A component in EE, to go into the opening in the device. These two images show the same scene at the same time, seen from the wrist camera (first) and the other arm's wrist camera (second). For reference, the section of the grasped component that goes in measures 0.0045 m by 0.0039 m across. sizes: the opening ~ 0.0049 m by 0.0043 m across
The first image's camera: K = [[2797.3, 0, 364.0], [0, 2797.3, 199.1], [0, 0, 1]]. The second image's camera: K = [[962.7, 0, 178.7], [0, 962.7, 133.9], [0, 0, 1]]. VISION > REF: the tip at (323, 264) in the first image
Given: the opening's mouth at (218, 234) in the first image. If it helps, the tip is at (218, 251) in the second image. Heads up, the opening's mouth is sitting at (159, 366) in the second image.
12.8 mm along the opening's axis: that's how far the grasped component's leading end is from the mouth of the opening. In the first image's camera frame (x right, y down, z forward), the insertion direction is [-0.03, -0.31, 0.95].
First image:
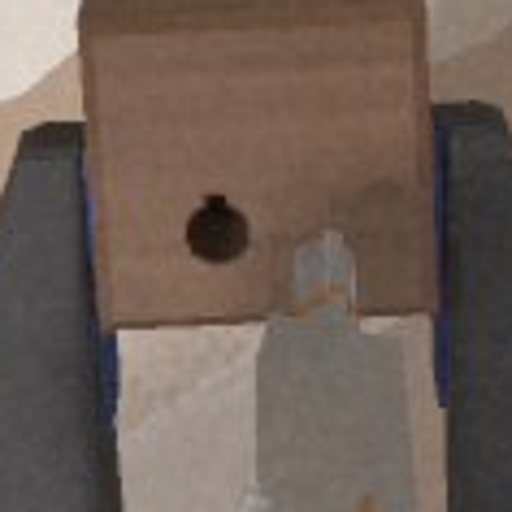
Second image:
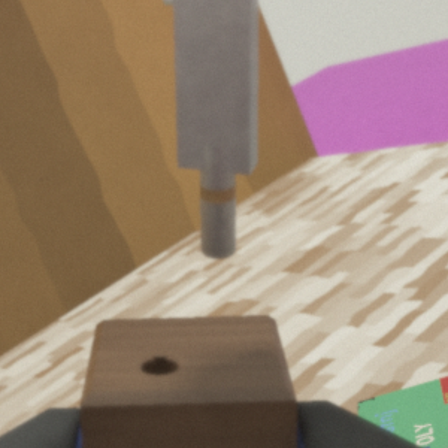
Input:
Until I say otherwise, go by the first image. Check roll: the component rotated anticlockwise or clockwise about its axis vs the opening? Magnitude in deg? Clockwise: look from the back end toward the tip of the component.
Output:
clockwise, 18°

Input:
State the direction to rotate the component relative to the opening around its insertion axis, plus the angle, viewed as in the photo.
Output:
counterclockwise, 18°

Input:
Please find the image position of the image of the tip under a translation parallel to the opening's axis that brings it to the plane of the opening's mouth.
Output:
(320, 201)

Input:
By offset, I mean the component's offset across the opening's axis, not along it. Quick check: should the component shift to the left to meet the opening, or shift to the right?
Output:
It should shift to the left.

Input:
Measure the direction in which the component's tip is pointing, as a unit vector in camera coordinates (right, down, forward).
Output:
[-0.04, -0.46, 0.89]

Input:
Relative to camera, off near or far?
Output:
Near

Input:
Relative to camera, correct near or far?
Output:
Far

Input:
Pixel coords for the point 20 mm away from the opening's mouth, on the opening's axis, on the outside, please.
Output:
(211, 340)

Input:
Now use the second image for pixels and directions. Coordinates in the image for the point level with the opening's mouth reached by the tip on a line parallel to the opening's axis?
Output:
(220, 357)

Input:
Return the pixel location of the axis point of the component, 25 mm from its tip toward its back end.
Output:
(216, 36)

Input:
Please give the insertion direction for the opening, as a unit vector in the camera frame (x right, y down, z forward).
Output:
[0.03, 0.98, 0.20]

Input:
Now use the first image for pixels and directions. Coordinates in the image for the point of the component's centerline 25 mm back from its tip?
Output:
(336, 484)

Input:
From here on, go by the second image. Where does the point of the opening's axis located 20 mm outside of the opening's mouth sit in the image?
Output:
(153, 195)

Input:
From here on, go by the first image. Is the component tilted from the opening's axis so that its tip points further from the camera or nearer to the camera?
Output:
nearer
